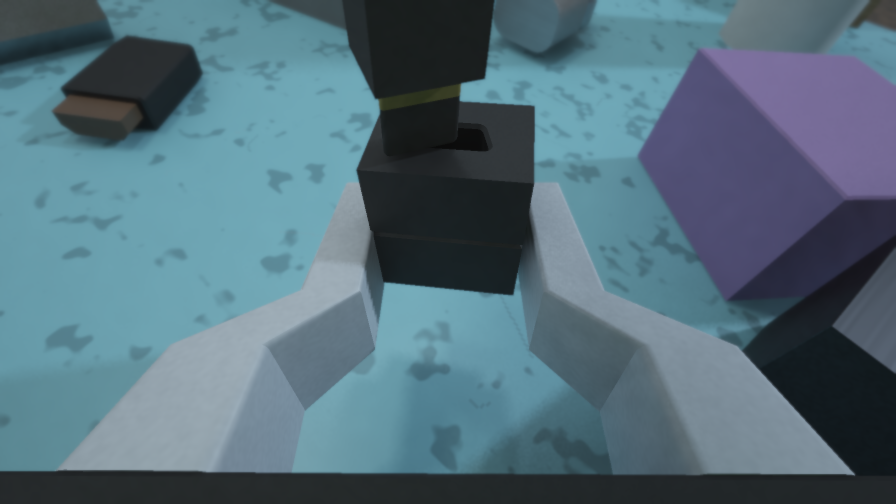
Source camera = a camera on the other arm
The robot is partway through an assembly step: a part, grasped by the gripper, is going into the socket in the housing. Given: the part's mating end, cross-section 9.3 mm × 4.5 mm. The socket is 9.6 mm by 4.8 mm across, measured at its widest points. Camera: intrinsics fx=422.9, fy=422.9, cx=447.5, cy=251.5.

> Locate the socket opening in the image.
(452, 135)

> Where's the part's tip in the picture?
(416, 138)

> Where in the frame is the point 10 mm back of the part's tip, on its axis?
(414, 60)

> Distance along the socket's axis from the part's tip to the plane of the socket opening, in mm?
1 mm

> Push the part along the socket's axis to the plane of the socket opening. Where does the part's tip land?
(417, 145)

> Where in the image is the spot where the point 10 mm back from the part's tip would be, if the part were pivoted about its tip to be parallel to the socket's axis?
(409, 58)

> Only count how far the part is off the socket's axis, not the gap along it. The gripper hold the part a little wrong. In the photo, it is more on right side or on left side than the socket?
Left side

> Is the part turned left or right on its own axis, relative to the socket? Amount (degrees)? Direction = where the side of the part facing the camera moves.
right, 29°

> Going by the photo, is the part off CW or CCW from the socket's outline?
It's off 29° CCW.

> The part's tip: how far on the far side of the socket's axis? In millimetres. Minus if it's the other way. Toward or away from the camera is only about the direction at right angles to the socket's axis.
-2

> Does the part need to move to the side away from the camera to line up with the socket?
Yes

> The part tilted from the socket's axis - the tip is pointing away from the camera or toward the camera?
away

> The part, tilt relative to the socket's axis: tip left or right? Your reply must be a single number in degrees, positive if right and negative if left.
-3

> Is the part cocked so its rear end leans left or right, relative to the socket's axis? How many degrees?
right, 3°
